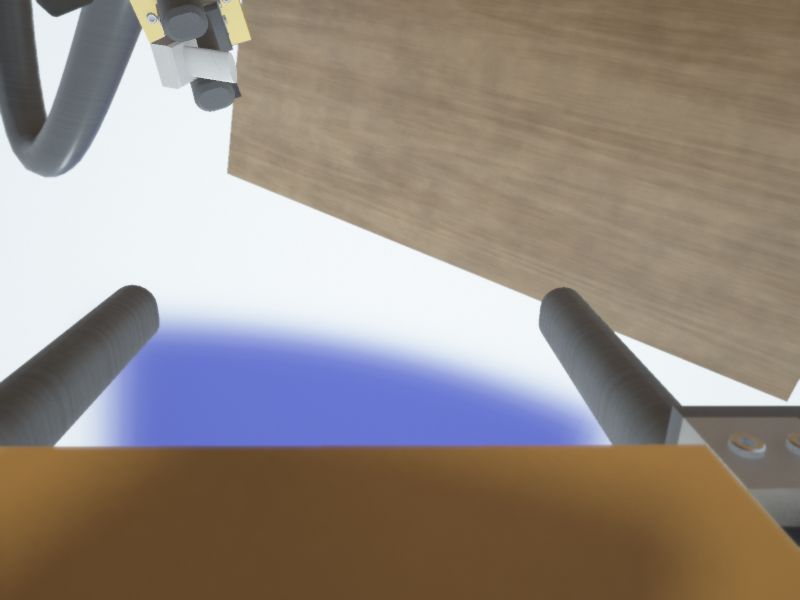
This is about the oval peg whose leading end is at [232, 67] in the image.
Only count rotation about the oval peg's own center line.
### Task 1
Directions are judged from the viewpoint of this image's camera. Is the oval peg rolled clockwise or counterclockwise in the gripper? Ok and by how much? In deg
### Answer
10° clockwise

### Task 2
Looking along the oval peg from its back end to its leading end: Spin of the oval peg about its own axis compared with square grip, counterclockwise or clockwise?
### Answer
Counterclockwise

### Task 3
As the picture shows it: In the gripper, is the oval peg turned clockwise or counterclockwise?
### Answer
Clockwise
